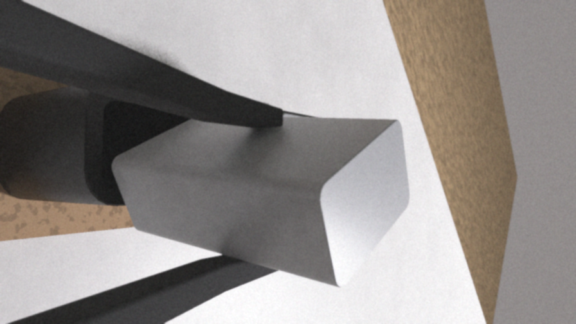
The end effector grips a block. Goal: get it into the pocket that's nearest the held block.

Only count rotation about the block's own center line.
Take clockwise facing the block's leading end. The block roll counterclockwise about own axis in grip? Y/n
No
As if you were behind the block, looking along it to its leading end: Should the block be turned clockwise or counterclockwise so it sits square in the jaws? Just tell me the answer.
Clockwise
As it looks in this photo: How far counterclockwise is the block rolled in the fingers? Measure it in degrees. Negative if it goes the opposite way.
27
